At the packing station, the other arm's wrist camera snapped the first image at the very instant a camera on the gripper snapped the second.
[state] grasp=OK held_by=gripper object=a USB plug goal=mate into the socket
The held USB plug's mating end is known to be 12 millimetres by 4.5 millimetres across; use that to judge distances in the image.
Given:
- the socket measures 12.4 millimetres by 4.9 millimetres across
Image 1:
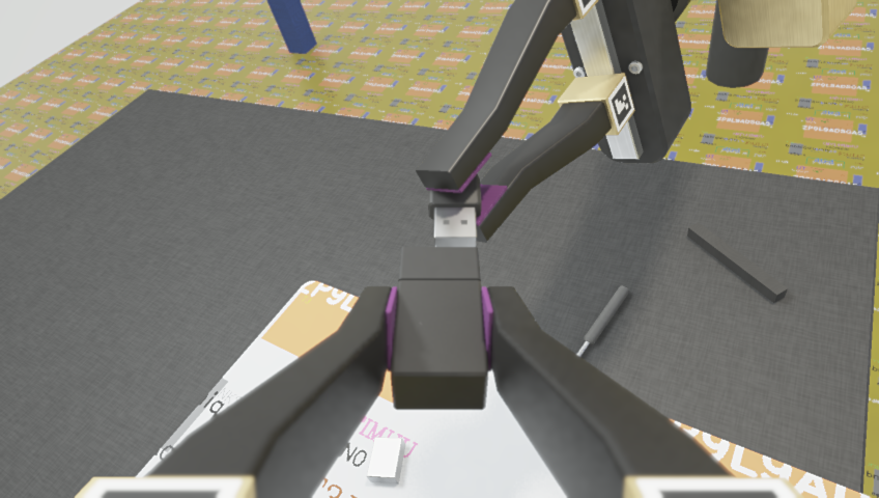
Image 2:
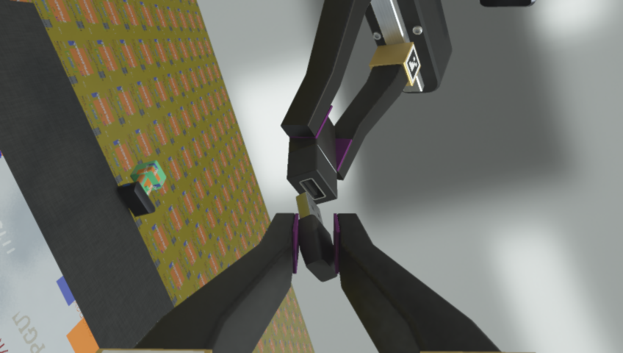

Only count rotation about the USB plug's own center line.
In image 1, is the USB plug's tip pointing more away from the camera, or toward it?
toward

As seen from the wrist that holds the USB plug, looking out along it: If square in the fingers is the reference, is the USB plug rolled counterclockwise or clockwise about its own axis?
counterclockwise
